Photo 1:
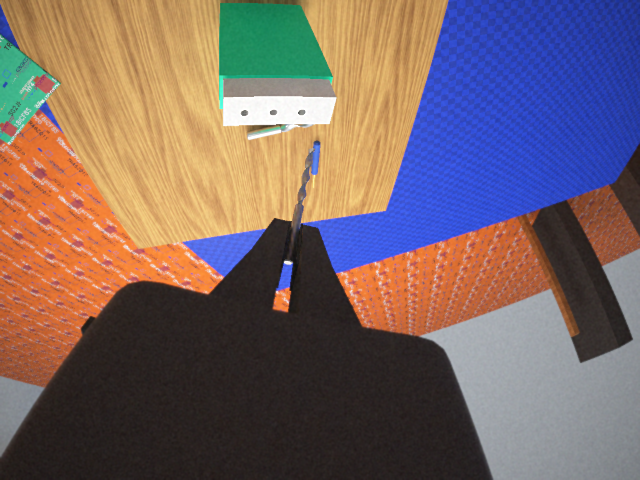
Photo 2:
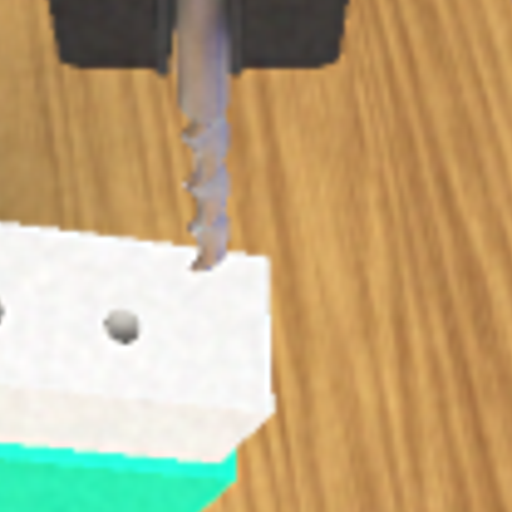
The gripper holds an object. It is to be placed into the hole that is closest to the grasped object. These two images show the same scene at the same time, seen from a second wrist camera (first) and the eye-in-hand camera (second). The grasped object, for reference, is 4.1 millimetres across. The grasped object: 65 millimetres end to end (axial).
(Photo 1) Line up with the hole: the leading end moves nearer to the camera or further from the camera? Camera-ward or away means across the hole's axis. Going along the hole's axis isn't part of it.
Nearer
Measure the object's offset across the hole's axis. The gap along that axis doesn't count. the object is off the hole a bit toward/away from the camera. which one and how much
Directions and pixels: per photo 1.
away, 3.8 mm
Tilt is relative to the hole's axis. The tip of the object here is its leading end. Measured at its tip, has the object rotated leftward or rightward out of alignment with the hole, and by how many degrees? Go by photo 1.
Rightward, 20°
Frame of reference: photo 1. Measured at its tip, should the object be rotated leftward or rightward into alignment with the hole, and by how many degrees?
Leftward, 20°
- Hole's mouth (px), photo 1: [301, 112]
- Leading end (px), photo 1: [311, 149]
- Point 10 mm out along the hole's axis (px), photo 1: [305, 123]
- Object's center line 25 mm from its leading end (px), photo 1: [303, 187]
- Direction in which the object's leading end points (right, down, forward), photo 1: [0.14, -0.86, 0.49]
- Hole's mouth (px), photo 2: [122, 326]
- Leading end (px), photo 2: [208, 261]
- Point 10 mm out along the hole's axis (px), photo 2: [149, 290]
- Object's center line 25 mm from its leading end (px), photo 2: [205, 157]
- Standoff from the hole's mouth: 26.2 mm
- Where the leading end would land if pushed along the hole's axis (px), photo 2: [132, 357]
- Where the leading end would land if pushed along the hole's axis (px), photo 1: [302, 117]
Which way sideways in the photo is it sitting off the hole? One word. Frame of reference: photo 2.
right
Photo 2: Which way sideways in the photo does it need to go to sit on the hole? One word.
left
